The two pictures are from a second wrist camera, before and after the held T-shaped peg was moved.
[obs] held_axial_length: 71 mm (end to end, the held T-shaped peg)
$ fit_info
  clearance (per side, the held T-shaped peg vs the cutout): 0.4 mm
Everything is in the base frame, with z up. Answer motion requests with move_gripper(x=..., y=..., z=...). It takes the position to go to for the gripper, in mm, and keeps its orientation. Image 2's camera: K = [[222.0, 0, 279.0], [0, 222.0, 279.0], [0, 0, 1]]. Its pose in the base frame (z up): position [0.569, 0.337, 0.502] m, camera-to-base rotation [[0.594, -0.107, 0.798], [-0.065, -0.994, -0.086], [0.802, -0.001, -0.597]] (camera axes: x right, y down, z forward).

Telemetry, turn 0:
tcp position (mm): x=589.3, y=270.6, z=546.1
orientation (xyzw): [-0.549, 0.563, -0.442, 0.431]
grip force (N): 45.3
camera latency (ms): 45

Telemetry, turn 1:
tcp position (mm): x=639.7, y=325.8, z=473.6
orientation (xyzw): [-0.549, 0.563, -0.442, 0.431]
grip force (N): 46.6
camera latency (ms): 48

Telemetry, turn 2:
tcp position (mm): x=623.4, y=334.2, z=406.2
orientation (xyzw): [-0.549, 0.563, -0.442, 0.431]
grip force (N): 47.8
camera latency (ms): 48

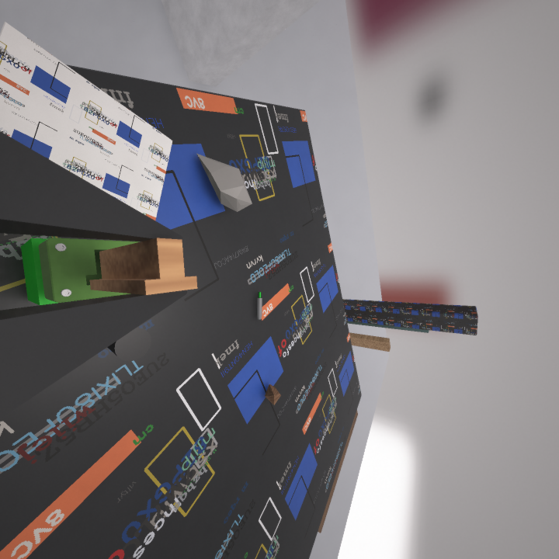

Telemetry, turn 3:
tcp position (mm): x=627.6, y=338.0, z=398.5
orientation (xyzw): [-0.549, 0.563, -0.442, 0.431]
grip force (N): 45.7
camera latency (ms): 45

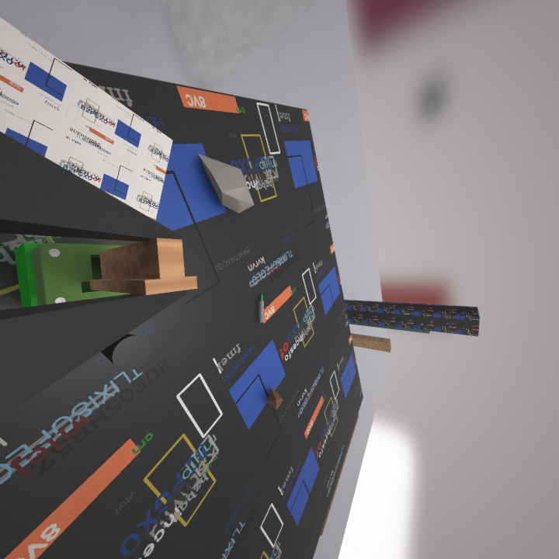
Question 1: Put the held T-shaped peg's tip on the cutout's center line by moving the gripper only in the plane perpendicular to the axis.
move_gripper(x=626.4, y=336.6, z=398.5)

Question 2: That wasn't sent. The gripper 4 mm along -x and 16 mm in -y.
move_gripper(x=623.6, y=322.0, z=398.5)
